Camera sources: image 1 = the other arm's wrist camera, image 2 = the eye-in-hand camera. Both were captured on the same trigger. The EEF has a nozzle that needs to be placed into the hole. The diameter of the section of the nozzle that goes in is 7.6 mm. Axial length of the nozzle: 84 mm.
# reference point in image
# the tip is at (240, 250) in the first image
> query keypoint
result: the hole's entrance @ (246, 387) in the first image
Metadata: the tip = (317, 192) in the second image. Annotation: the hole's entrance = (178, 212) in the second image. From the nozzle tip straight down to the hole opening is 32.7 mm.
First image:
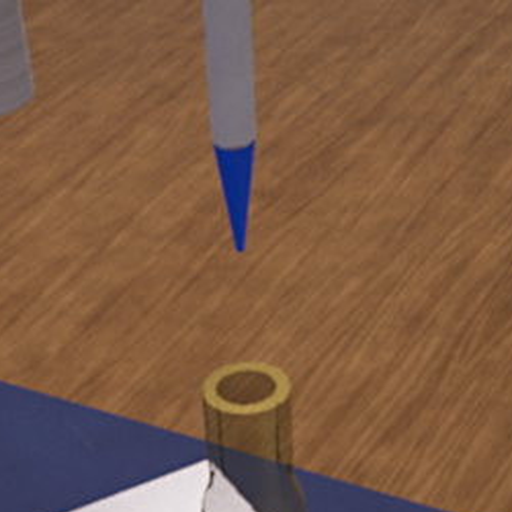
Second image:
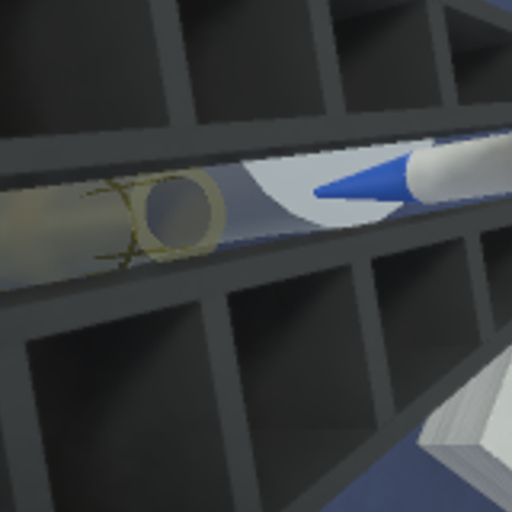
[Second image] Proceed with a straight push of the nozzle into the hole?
Yes. It's lined up and straight, so slide it straight in.
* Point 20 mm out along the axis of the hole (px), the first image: (241, 304)
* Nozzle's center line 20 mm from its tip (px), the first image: (234, 152)
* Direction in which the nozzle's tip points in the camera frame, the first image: [0.13, 0.76, 0.63]
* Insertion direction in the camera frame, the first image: [0.13, 0.76, 0.63]
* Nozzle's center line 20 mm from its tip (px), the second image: (411, 178)
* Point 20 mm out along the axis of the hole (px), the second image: (257, 200)
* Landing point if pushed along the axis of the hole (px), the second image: (185, 213)
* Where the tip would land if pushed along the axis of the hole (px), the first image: (248, 390)
